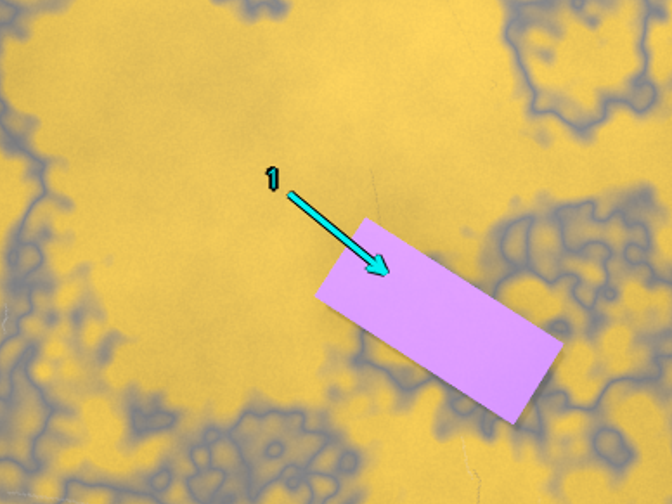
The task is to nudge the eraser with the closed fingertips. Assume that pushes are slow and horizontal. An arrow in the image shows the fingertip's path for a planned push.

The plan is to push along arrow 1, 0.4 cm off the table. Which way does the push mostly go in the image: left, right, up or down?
right

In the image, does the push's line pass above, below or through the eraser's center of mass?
Through it

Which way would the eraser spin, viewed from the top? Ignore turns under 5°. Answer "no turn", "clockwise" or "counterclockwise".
no turn
